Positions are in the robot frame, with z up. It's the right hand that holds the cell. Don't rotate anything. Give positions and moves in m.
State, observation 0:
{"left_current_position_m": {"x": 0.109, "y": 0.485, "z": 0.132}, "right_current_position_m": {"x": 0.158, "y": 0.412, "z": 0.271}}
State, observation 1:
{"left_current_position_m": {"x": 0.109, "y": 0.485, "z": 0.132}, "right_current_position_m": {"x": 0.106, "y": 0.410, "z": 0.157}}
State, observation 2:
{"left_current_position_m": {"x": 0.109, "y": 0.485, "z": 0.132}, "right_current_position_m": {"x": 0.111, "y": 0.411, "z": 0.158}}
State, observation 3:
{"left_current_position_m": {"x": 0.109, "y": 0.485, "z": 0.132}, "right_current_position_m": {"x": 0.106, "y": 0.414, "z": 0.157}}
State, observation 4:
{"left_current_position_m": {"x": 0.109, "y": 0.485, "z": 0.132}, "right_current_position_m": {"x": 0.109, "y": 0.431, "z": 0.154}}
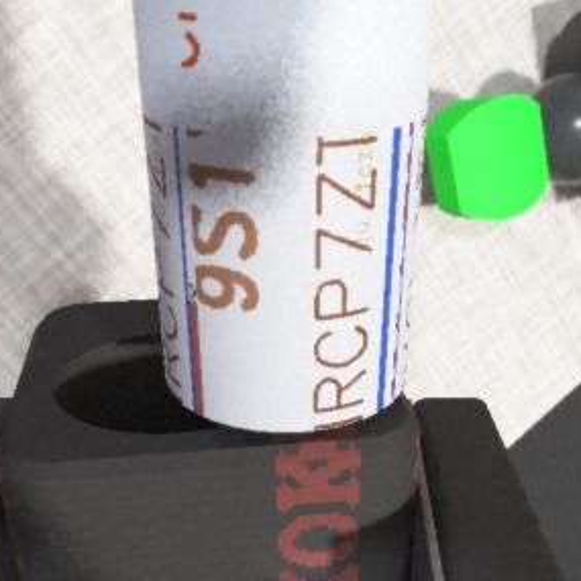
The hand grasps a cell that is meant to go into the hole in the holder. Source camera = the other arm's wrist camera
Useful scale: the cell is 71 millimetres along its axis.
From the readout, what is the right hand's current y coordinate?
0.431 m

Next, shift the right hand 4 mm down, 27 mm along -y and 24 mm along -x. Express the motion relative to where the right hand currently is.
{"x": -0.024, "y": -0.027, "z": -0.004}

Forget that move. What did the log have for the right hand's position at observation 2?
{"x": 0.111, "y": 0.411, "z": 0.158}
